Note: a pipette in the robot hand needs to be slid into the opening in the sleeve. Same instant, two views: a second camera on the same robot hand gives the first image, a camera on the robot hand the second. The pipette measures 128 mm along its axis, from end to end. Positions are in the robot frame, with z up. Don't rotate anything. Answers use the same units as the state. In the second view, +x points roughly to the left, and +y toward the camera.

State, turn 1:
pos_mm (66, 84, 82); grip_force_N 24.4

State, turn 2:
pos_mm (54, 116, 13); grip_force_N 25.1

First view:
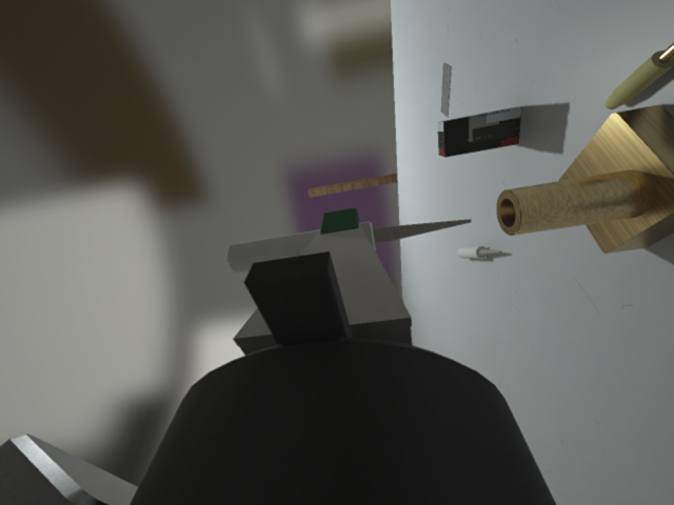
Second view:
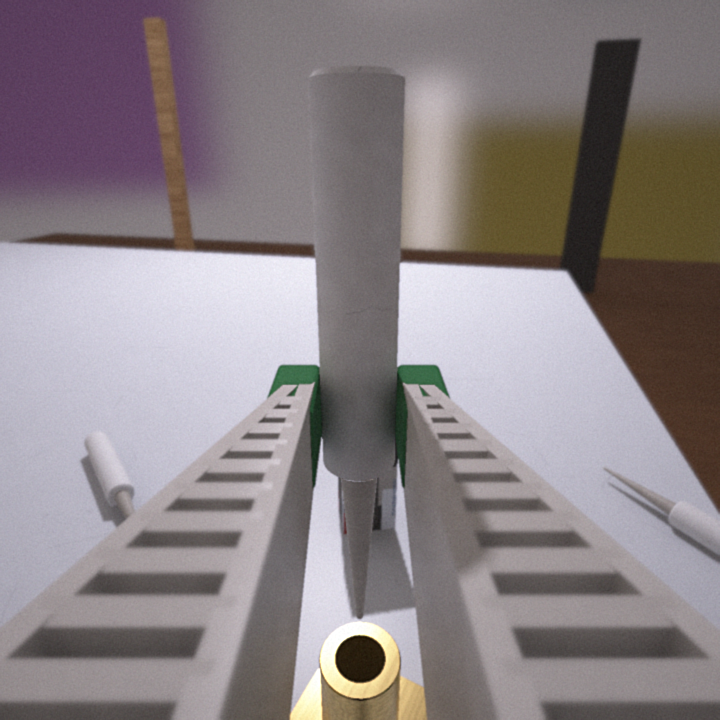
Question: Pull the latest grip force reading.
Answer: 25.1 N

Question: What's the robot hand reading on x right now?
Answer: 54

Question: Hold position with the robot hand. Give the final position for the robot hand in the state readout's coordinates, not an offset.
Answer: (54, 116, 13)

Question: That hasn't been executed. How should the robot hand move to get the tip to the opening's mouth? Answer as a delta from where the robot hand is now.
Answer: (0, -2, -19)
